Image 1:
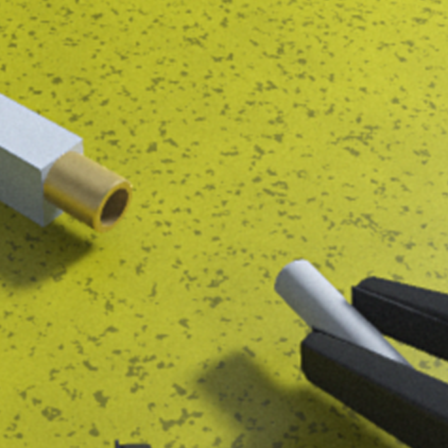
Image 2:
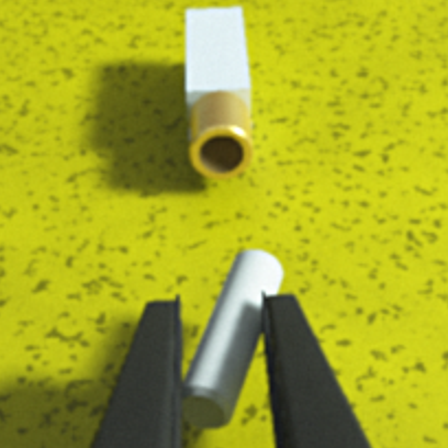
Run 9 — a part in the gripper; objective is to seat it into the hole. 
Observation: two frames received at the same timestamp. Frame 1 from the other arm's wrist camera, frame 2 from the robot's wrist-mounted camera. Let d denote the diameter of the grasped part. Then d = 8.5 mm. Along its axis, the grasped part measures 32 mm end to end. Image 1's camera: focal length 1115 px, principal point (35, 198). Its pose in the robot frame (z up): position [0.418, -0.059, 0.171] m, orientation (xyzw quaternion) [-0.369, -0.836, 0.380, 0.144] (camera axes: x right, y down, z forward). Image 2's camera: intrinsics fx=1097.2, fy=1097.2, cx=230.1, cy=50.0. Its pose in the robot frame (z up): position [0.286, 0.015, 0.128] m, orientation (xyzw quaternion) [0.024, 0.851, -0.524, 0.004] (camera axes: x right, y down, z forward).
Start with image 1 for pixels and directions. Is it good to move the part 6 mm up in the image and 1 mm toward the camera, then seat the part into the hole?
Not yet. That move goes the wrong way. Swing the part's back end 15 degrees up in the image and 10 degrees away from the camera, pivoting on its tip. Shift the part 6 mm down in the image and 1 mm toward the camera. Then push it straight in.
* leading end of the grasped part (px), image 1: (288, 274)
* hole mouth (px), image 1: (114, 207)
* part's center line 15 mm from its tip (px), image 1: (339, 326)
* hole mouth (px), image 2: (221, 154)
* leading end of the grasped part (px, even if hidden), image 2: (258, 266)
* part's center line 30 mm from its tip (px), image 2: (207, 399)
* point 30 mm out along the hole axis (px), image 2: (226, 245)
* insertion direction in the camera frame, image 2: [-0.04, -0.45, 0.89]
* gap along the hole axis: 40 mm
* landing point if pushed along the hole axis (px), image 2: (246, 141)
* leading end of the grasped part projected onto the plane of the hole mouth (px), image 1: (129, 185)
